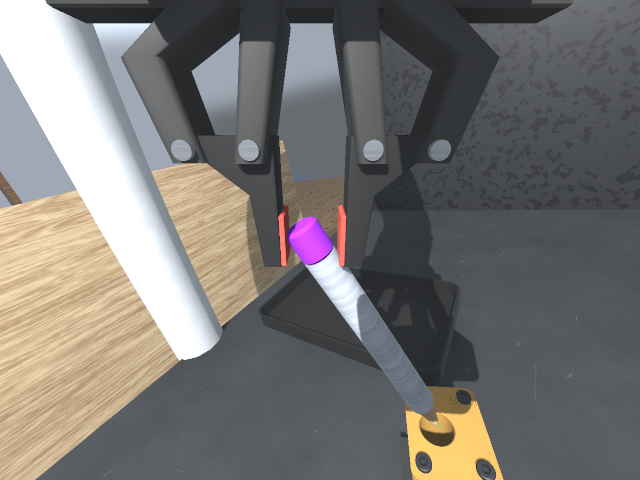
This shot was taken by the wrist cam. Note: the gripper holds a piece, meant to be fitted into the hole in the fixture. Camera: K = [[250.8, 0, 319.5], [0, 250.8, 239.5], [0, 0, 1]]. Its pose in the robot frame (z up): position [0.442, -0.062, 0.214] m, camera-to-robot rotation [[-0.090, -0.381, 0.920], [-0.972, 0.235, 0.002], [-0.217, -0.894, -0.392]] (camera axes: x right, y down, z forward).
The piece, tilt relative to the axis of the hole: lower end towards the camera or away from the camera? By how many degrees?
7° away
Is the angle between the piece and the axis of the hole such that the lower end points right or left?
right
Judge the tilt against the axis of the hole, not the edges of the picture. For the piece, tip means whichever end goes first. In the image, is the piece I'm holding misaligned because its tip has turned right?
Yes
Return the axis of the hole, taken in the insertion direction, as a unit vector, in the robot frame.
[0.00, 0.00, -1.00]
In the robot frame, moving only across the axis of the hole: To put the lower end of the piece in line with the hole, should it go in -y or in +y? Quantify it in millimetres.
0 mm
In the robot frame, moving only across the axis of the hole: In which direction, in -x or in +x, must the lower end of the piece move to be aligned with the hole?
+x
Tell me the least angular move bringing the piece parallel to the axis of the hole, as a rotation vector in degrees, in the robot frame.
[19, -1, 0]
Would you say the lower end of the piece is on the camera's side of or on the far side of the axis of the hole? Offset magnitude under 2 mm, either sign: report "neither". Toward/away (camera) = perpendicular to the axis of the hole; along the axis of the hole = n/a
camera's side
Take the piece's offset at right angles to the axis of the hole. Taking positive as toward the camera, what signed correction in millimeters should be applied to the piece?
-3 mm
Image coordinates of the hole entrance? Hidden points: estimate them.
[436, 427]
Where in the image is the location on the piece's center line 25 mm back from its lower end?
[417, 396]
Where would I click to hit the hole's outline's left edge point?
[419, 423]
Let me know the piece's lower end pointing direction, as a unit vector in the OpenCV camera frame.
[0.52, 0.78, 0.35]
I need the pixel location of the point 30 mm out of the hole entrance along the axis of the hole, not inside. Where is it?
[434, 384]
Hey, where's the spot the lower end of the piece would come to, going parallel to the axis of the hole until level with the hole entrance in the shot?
[439, 434]
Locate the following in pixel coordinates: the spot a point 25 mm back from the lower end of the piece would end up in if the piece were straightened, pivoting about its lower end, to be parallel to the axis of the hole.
[437, 390]
